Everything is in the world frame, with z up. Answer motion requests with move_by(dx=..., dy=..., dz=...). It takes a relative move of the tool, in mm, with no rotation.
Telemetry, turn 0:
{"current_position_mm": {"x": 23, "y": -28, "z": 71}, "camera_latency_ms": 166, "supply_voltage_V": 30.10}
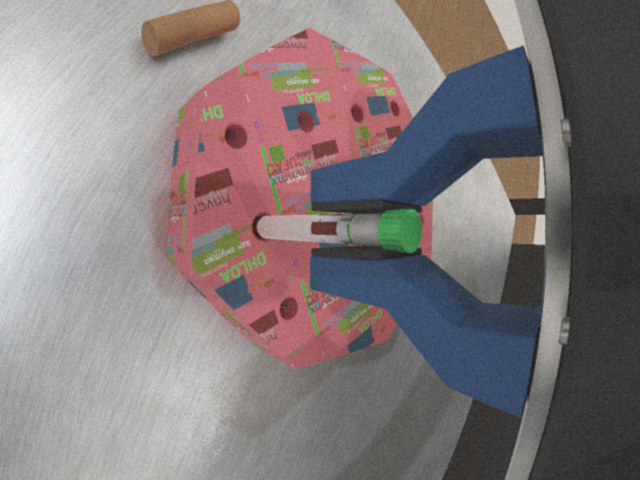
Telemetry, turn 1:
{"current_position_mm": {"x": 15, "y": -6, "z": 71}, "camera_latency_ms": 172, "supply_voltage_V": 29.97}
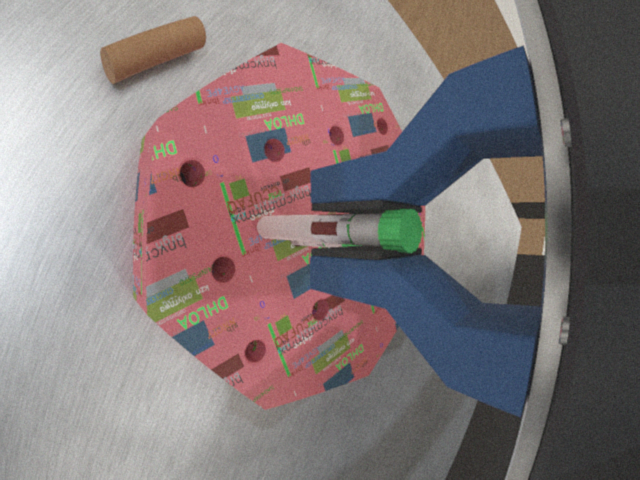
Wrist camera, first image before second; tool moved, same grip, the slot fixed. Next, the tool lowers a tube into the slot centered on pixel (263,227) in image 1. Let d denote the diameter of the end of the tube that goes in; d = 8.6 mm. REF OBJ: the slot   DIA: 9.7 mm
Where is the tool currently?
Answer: {"x": 15, "y": -6, "z": 71}
